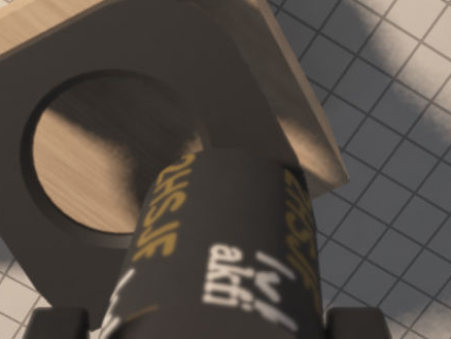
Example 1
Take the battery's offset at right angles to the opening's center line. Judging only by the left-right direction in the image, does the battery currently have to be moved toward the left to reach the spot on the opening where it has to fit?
Yes

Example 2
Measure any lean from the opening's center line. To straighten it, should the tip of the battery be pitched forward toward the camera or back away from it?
The tip should be pitched back away from the camera.

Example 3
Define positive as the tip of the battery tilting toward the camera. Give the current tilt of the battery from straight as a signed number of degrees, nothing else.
4

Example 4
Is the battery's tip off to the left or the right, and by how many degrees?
The right, 3°

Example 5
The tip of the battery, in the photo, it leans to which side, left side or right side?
right

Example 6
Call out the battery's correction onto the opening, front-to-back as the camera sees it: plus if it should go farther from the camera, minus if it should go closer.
-6 mm
